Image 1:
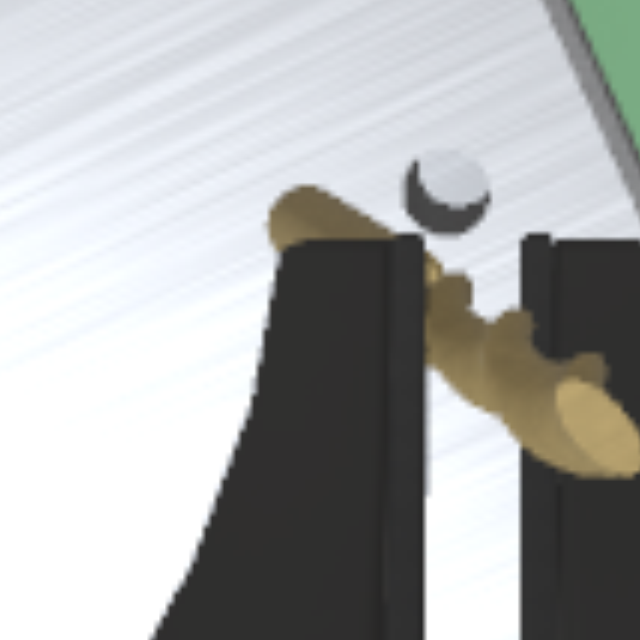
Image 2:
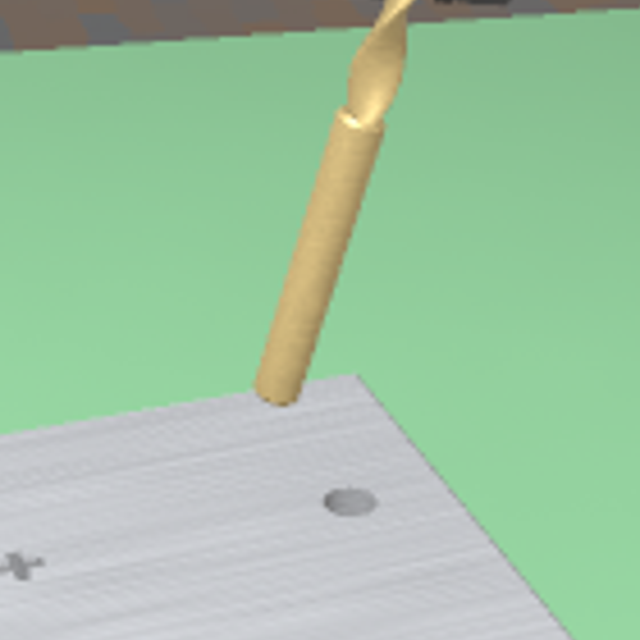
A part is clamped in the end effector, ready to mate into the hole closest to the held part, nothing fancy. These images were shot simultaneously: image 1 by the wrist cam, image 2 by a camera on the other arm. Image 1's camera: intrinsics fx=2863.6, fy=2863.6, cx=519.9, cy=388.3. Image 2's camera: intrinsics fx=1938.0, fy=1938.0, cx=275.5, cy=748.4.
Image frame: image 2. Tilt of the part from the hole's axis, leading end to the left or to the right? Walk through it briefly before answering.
Leading end at x=275, y=395
30 mm back along its center line: x=380, y=58
If it were straight, that would be at x=276, y=41
The difference has a component of 103.9 px to the right
At about 13.25 px/mm, that's 103.9 / 13.25 = 7.8 mm
Its back end leans asin(7.8 / 30) = 15° that way, so its leading end points to the left
Answer: left
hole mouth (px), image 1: x=446, y=192
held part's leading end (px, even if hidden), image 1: x=305, y=224
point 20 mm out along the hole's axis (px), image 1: x=426, y=240
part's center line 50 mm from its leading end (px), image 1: x=549, y=392
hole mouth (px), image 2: x=350, y=502
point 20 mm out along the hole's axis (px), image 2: x=357, y=294
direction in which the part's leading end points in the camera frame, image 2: [-0.27, 0.74, 0.62]
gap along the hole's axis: 10.5 mm
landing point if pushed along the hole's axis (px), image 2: x=274, y=501
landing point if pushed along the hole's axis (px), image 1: x=323, y=200
